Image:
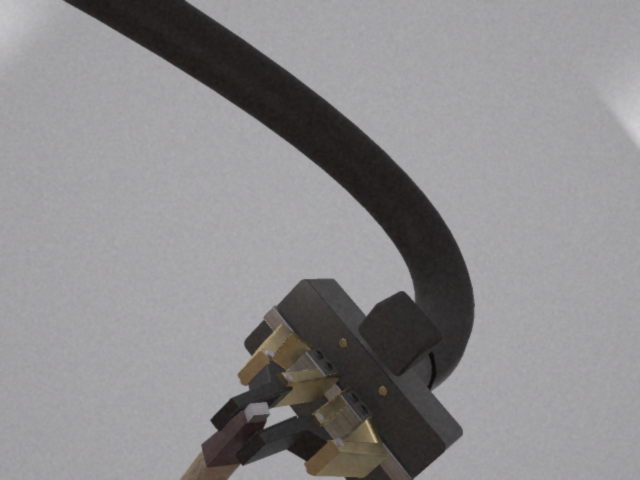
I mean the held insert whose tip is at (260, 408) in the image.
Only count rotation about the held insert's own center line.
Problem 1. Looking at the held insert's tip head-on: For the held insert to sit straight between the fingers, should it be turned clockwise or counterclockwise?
counterclockwise

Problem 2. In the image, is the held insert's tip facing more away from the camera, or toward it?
toward

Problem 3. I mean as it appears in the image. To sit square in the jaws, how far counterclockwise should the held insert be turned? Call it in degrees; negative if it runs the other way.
21.9
